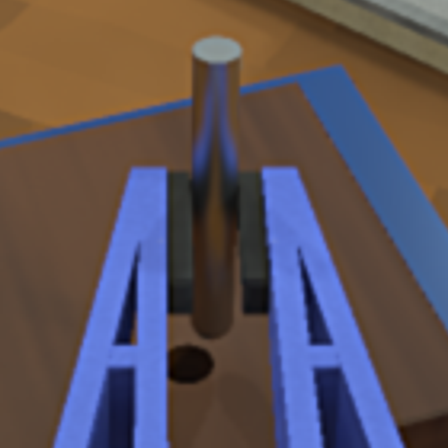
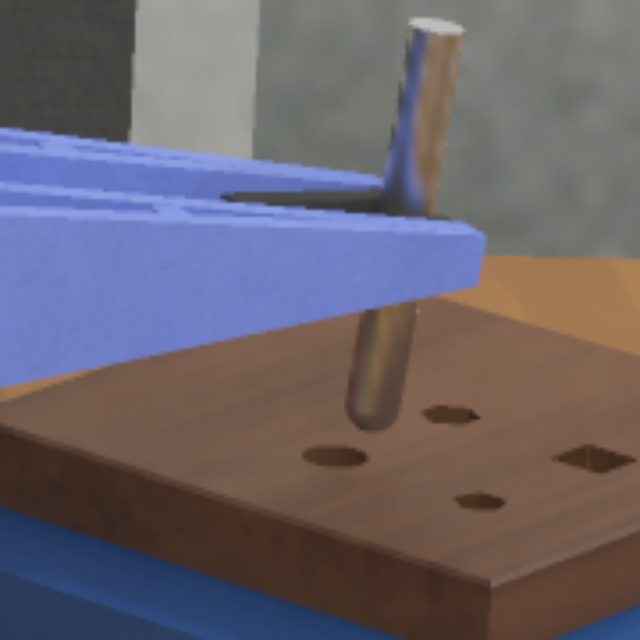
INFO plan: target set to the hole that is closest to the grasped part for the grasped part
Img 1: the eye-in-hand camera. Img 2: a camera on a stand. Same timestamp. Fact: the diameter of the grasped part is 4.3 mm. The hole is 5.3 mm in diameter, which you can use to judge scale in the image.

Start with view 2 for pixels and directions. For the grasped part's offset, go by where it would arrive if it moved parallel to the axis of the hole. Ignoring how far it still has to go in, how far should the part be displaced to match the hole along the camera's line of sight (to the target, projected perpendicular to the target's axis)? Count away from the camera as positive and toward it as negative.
+1.2 mm
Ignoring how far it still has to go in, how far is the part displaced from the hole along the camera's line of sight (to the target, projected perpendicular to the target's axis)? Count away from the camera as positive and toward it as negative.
-1.2 mm
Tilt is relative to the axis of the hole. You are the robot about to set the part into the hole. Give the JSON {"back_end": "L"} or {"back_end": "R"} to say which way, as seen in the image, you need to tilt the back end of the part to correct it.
{"back_end": "L"}
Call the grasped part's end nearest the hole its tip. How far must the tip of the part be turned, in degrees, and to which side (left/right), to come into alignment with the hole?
6 degrees, right
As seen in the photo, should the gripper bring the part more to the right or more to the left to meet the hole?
It should bring it more to the left.
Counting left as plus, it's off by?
-2.5 mm
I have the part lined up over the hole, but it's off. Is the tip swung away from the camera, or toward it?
Toward the camera.
